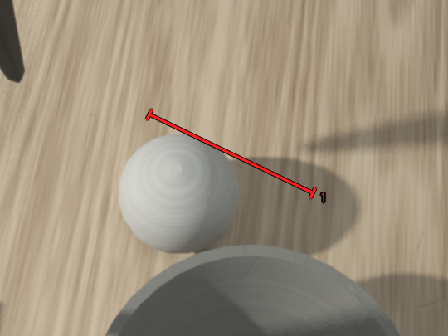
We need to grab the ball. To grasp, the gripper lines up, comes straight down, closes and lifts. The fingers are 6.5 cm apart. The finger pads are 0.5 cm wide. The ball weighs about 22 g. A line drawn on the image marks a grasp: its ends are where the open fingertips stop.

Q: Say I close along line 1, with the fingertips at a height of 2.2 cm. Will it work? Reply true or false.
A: false
